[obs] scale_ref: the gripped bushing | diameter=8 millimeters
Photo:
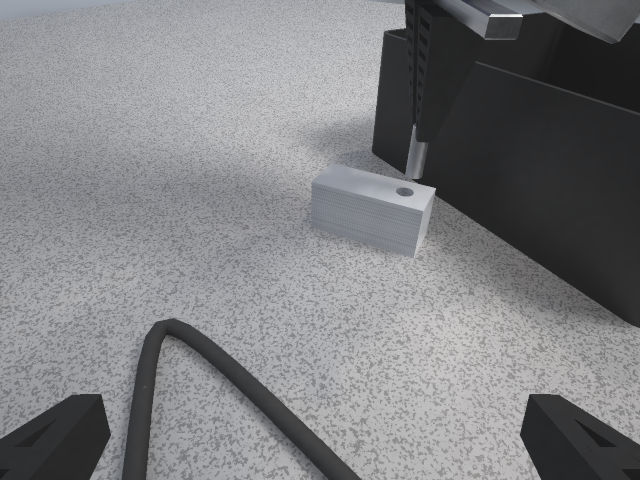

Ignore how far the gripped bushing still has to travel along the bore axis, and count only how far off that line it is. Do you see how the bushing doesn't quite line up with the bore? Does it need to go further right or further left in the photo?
It needs to go further left.
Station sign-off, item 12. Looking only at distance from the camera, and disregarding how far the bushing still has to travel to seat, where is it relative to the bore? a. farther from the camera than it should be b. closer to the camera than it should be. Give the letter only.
a
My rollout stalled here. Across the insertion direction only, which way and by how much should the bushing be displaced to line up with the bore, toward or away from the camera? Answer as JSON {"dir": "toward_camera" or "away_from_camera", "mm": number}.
{"dir": "toward_camera", "mm": 3.3}
